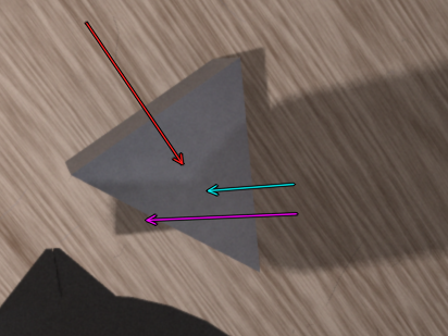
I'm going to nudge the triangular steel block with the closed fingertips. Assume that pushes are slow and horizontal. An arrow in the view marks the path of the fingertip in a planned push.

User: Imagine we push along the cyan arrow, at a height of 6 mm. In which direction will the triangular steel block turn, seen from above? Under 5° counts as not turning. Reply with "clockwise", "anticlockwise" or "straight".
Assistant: clockwise
